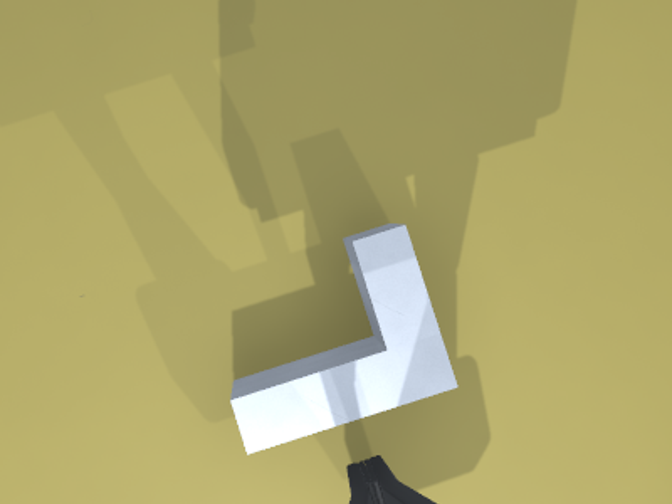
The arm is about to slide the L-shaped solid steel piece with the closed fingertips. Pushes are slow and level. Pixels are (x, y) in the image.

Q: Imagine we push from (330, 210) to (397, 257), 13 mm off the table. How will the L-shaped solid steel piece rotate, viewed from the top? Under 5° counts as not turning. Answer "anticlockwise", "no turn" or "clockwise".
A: clockwise

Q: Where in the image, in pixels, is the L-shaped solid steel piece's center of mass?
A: (356, 349)
